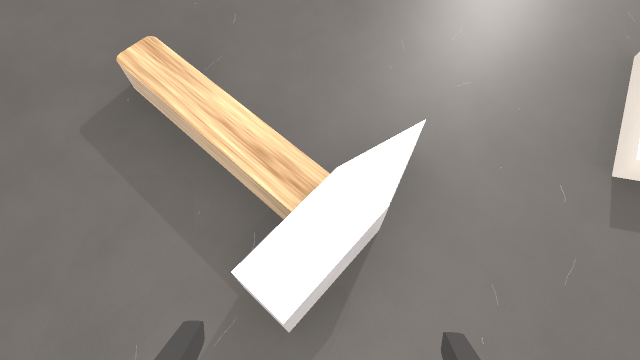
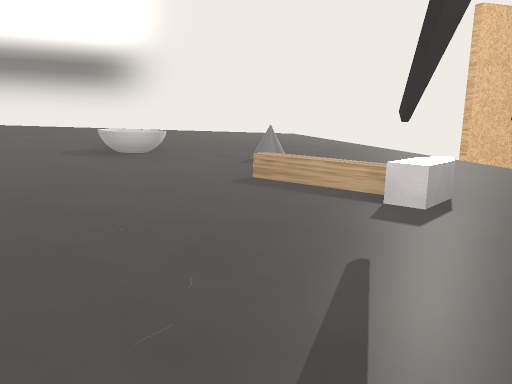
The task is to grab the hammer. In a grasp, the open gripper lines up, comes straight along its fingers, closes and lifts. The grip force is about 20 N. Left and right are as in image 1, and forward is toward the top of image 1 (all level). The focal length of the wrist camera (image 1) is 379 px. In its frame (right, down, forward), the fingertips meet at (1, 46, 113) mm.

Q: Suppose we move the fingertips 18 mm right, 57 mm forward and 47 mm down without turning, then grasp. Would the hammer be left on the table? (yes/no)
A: yes

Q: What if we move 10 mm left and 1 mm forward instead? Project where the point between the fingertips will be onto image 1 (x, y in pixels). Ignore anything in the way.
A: (288, 332)

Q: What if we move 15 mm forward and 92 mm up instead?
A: (325, 84)
